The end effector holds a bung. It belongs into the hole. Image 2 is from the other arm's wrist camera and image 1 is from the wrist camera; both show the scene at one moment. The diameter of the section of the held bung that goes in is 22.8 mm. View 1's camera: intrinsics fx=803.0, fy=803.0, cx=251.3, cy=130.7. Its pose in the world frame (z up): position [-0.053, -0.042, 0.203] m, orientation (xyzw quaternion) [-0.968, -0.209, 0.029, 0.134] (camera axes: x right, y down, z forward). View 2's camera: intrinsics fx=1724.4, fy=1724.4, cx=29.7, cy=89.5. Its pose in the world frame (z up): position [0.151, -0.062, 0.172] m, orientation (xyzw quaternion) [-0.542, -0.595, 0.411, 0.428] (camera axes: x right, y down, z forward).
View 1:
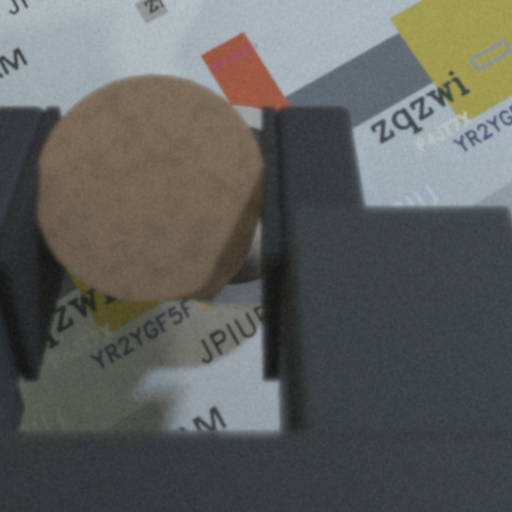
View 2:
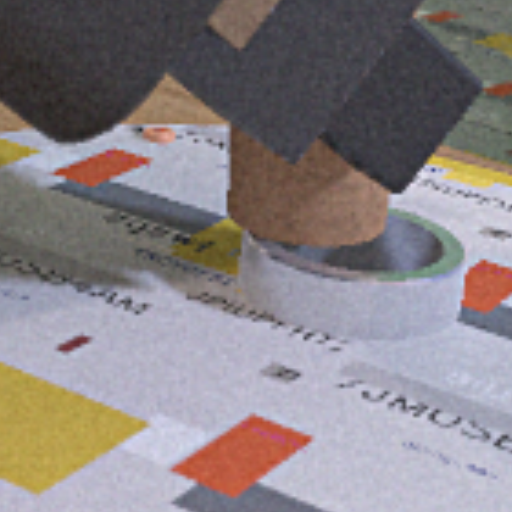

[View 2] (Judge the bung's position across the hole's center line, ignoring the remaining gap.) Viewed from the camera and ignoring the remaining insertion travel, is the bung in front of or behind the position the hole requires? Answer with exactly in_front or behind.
behind
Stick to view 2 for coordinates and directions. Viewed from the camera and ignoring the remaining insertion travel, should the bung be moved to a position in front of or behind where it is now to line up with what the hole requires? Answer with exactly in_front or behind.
in_front
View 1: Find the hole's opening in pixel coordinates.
(230, 202)
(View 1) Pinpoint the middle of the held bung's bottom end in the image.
(179, 224)
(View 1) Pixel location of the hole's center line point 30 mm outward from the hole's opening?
(223, 150)
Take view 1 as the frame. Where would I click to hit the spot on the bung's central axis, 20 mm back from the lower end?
(163, 201)
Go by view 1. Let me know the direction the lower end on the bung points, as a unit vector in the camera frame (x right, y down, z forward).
[0.01, 0.25, 0.97]
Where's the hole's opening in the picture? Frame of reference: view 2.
(354, 237)
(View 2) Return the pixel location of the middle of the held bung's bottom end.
(305, 216)
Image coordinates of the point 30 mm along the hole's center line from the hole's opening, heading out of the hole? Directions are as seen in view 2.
(382, 20)
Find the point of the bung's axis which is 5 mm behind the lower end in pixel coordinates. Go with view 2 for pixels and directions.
(308, 182)
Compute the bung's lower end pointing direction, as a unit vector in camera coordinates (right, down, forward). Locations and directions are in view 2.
[-0.04, 0.95, 0.30]
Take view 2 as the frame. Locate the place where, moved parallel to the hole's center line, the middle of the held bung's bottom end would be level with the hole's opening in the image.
(305, 219)
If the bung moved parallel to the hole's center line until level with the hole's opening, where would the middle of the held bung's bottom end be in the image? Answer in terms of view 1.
(179, 224)
